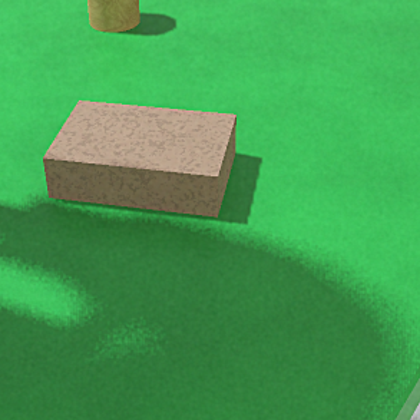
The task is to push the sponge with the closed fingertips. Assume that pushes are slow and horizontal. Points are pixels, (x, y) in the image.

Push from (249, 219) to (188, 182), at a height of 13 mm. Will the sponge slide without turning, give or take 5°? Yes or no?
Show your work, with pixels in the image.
In the image, it goes mostly left.
The center of mass is at (144, 155).
The push's line passes through the center of mass.
Pushing left, through the center of mass, slides it with almost no turn.
Answer: Yes
